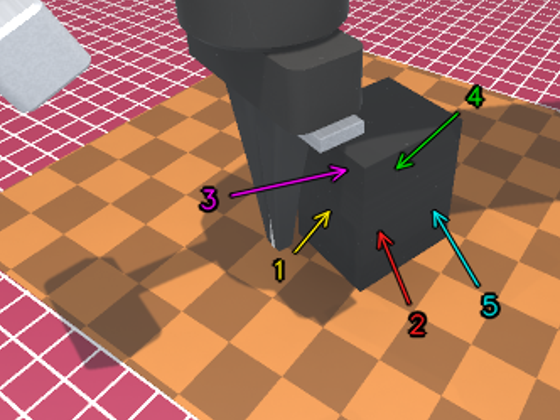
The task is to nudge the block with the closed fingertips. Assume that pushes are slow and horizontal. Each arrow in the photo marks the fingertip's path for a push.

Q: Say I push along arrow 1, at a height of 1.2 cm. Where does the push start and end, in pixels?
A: From (295, 252) to (328, 212)

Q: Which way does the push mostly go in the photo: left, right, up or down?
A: up

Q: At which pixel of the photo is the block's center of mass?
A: (374, 180)

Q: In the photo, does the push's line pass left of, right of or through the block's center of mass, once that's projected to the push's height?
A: Left of it

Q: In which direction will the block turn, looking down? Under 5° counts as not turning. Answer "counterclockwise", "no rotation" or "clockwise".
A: clockwise
